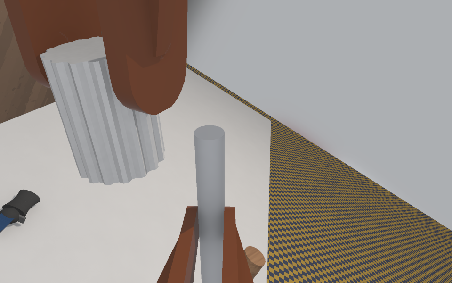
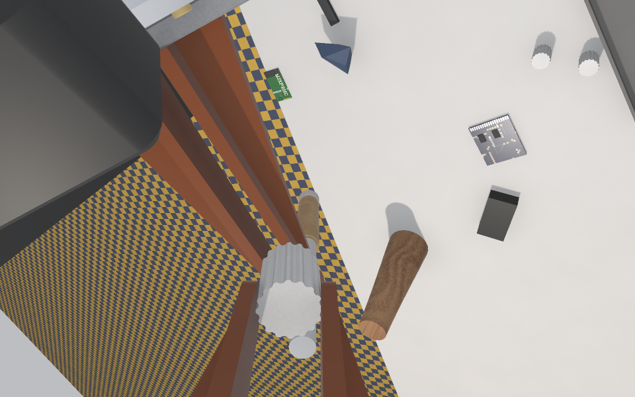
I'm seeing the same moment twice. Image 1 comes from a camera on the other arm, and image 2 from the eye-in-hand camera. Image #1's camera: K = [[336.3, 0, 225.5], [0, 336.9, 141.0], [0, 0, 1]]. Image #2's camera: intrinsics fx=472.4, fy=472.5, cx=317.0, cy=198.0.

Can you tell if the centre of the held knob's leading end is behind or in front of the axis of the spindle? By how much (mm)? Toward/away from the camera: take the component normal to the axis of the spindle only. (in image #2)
33 mm in front
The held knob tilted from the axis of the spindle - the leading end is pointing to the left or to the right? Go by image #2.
Left
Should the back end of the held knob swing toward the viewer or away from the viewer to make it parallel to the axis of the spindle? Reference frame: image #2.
Away
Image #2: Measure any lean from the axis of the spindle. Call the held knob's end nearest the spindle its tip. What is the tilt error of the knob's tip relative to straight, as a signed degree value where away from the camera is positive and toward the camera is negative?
+2°
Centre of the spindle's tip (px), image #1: [209, 132]
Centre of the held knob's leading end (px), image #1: [122, 159]
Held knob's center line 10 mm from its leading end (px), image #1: [109, 104]
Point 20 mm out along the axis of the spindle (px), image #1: [207, 57]
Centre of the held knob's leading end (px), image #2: [290, 268]
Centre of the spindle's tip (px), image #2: [302, 347]
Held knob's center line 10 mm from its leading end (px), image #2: [289, 289]
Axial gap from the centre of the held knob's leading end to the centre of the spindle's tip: 12 mm
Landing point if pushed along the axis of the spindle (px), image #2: [292, 247]
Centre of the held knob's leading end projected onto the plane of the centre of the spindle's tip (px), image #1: [132, 210]
